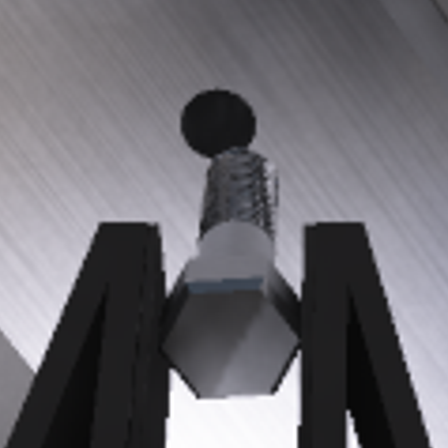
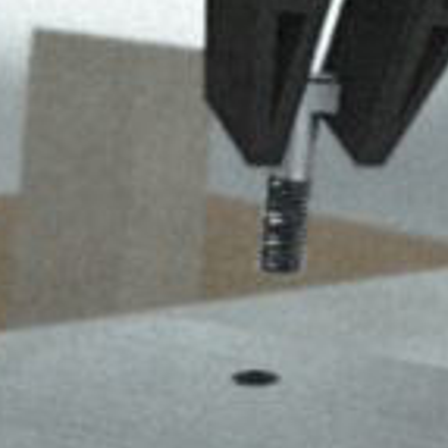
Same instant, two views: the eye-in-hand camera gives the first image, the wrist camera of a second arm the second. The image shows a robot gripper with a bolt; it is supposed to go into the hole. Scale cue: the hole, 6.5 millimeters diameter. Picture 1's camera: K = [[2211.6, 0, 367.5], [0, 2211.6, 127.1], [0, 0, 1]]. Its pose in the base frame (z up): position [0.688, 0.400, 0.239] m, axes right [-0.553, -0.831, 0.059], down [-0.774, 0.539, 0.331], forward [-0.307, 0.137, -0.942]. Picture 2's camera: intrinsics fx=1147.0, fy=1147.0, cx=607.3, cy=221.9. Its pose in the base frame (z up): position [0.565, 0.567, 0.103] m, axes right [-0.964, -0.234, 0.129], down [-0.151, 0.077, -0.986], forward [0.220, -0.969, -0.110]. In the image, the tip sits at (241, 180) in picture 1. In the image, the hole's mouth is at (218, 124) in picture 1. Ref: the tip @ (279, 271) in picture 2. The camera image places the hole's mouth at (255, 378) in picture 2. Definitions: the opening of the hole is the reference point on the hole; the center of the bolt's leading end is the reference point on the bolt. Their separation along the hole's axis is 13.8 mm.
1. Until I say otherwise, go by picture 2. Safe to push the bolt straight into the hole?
Not yet. Tilt the bolt's back end 2° left, pivoting on its tip. Move the bolt 2.1 mm left and 1.9 mm toward the camera. Then push it straight in.
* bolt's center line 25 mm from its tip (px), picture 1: (230, 338)
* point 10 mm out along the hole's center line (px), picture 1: (210, 170)
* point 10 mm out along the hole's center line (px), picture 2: (260, 303)
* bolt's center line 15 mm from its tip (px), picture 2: (292, 157)
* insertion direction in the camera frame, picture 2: [-0.11, 0.98, 0.18]
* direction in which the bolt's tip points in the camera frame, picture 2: [-0.16, 0.97, 0.20]
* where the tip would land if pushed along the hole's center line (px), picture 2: (273, 373)
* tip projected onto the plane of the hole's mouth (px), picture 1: (250, 116)
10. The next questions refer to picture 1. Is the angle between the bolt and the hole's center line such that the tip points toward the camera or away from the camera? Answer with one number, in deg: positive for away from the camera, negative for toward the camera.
-3
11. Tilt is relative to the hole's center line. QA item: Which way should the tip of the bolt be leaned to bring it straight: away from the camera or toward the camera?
The tip should be leaned 3° away from the camera.
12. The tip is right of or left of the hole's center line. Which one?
right
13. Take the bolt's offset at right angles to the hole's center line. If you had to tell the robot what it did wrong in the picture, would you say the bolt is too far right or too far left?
I'd say it's too far right.
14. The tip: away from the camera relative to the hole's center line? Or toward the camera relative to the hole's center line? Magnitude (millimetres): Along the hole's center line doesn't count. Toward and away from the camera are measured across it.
toward, 1.2 mm
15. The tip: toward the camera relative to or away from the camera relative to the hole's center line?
toward
